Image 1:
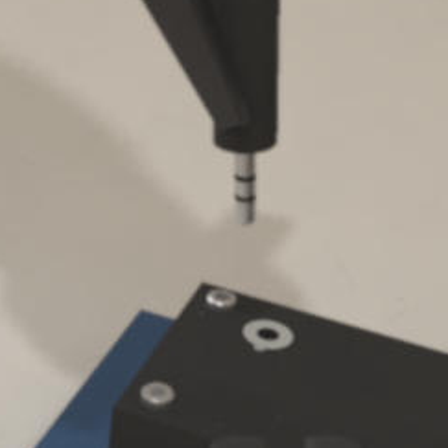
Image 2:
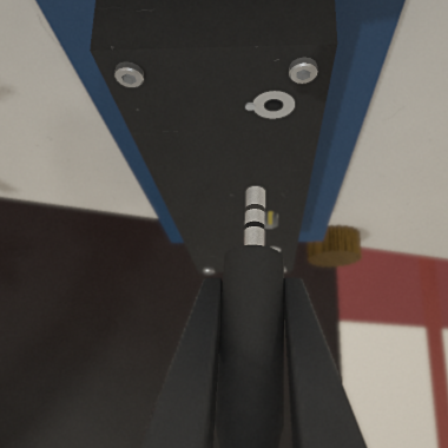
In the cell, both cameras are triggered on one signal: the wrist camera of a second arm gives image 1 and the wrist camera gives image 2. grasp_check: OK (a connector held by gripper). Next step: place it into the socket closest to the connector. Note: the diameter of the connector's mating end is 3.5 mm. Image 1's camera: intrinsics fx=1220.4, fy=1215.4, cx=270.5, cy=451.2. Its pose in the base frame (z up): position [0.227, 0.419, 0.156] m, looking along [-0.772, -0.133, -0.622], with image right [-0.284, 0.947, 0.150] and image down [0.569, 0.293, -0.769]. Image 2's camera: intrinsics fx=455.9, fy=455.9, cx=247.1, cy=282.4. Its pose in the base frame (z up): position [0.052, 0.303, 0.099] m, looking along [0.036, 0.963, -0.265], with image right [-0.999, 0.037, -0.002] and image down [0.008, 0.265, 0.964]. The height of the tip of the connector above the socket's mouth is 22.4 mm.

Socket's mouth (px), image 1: (268, 334)
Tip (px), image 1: (245, 221)
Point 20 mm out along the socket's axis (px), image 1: (286, 234)
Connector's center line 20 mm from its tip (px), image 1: (245, 103)
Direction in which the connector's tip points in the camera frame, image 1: [-0.01, 0.79, 0.61]
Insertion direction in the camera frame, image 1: [-0.15, 0.77, 0.62]
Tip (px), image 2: (255, 189)
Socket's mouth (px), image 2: (273, 105)
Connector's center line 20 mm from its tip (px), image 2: (252, 291)
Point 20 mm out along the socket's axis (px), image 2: (275, 193)
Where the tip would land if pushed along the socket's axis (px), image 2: (255, 84)
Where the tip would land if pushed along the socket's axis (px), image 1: (227, 334)

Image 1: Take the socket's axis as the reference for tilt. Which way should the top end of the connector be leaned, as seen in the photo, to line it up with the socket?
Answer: Right

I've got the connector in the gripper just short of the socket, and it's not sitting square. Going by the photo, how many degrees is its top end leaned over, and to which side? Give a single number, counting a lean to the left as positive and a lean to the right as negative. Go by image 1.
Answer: 8°

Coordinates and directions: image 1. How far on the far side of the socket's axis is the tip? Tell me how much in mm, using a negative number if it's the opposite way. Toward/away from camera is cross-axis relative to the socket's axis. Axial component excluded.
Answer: -2.2

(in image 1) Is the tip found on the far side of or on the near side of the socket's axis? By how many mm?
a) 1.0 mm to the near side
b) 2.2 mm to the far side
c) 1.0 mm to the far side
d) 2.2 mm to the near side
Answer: d

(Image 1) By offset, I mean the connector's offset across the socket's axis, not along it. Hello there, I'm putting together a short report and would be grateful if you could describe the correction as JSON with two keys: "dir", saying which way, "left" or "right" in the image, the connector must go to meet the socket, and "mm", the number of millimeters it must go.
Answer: {"dir": "right", "mm": 6.9}
